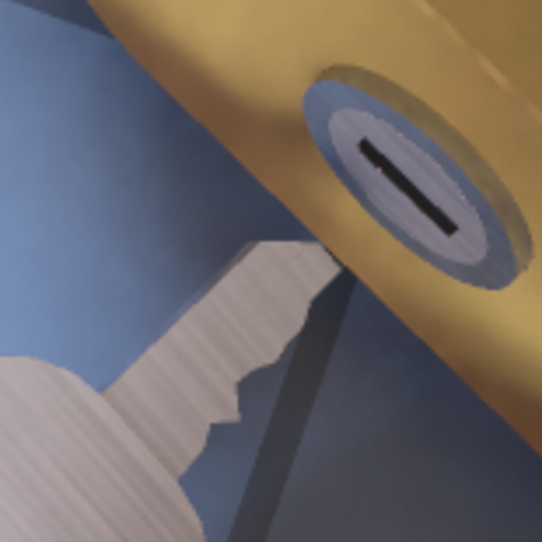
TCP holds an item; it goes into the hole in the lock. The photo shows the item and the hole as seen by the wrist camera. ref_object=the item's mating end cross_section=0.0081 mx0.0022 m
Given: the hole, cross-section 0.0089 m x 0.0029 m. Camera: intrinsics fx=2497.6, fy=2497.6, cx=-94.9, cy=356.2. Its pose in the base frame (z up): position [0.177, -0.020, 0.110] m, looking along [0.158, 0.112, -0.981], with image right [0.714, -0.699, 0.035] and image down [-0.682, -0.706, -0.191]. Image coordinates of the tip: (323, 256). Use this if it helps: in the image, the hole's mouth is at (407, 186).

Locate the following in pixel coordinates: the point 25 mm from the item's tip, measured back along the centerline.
(61, 508)
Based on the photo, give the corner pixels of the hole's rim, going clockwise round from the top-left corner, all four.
(364, 135), (459, 227), (449, 237), (355, 147)
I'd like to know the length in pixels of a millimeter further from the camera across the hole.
5.1
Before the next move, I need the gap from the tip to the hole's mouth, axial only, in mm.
7 mm
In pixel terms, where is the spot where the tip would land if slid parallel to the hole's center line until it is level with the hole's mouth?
(396, 184)
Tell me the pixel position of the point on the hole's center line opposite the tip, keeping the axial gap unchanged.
(334, 258)
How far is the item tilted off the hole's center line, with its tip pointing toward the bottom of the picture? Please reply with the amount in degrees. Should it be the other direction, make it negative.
0
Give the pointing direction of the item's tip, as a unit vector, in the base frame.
[1.00, -0.01, 0.00]
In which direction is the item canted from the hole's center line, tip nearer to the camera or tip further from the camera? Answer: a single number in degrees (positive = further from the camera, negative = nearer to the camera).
0
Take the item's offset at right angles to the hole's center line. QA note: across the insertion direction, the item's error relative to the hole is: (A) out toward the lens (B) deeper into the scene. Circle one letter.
B
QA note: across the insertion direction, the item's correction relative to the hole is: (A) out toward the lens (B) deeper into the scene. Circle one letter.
A
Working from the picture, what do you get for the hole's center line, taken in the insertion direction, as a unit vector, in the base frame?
[1.00, 0.00, 0.00]
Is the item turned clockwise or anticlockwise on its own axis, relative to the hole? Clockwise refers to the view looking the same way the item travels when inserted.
Clockwise
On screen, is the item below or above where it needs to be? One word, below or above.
above
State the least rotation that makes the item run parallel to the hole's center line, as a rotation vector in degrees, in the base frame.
[0, 0, 0]
